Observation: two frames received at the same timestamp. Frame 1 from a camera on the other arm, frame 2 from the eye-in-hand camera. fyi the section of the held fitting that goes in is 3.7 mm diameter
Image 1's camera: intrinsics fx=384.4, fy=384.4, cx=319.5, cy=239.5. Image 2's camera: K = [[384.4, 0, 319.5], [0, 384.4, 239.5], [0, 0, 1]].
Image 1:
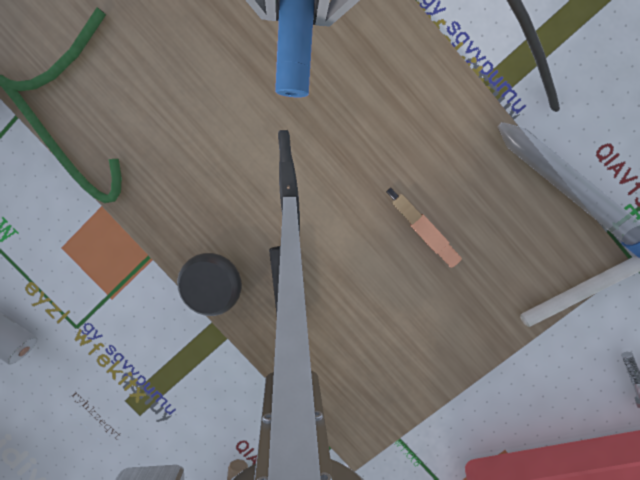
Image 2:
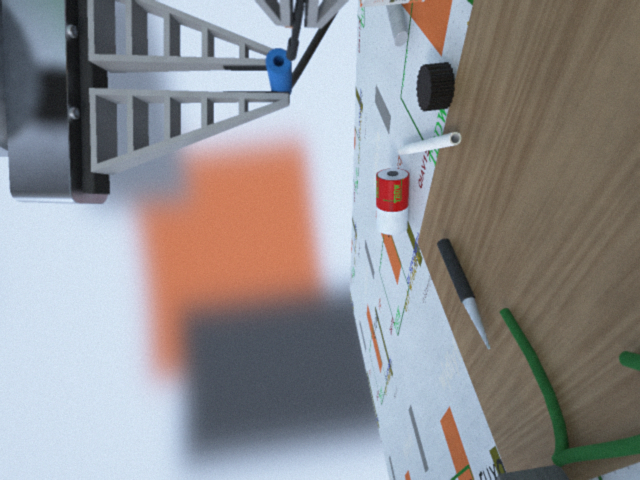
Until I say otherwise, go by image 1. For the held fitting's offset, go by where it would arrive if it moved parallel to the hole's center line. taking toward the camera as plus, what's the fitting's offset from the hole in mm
-4.8 mm

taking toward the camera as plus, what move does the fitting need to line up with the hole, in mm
+4.8 mm

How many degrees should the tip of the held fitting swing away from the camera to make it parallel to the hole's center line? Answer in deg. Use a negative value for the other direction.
5

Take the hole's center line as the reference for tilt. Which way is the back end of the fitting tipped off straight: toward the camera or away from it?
The back end is tipped away from the camera.

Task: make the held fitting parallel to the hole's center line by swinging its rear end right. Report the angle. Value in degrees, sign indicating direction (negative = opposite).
-8

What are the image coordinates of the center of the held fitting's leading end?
x=283, y=130

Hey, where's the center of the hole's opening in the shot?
x=292, y=94

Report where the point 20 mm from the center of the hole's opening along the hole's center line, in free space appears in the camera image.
x=288, y=162

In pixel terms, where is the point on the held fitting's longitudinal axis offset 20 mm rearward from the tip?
x=289, y=193

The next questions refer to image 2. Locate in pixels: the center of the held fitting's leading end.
x=291, y=57

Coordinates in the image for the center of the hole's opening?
x=278, y=61

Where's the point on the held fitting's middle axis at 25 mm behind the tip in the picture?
x=298, y=12

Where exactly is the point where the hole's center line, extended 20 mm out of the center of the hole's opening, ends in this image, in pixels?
x=276, y=38

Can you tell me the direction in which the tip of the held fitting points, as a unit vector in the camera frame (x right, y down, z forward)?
[-0.16, 0.05, 0.99]

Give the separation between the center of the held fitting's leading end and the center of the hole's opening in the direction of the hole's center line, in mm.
10.0 mm

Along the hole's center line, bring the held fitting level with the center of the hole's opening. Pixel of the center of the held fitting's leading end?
x=291, y=67

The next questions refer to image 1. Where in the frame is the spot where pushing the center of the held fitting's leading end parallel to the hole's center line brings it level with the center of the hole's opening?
x=285, y=96

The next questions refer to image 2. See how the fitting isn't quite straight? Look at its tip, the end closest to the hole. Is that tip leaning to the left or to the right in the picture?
Left

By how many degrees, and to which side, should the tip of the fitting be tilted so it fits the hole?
6° to the right
